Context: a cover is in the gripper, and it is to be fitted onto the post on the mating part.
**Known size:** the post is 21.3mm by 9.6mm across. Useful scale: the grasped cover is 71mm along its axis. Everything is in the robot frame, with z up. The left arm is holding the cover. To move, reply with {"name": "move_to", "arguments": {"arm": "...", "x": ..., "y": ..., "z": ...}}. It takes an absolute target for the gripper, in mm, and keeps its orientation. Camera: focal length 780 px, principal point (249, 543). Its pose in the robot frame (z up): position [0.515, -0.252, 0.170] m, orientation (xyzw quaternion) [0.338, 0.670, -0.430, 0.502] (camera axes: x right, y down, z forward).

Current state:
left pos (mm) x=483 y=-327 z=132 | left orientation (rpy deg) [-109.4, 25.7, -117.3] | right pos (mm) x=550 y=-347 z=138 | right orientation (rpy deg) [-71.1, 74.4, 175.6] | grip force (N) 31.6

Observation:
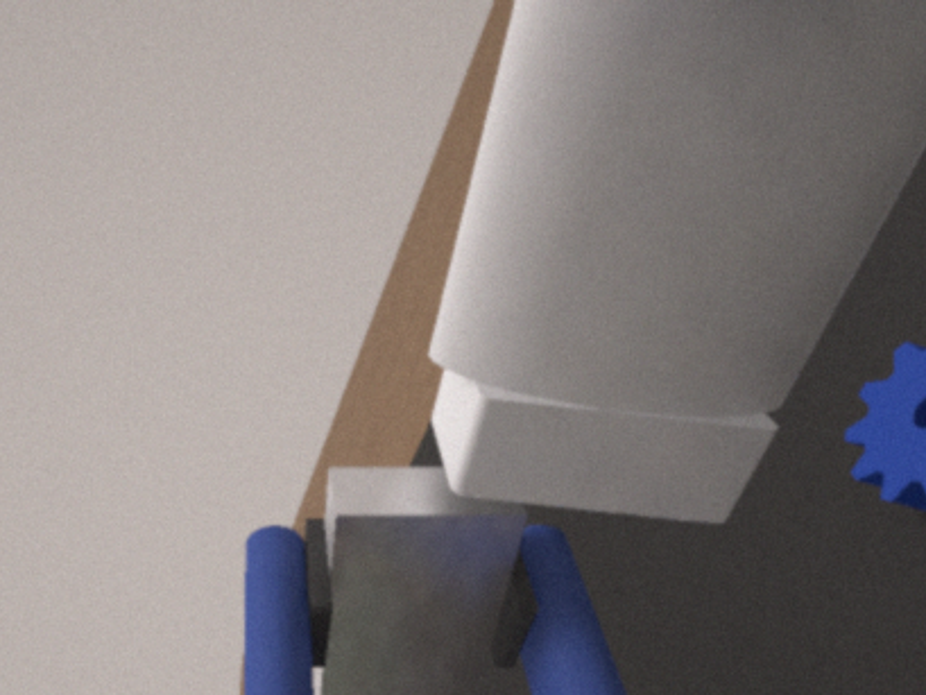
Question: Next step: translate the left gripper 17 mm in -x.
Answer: {"name": "move_to", "arguments": {"arm": "left", "x": 466, "y": -327, "z": 132}}
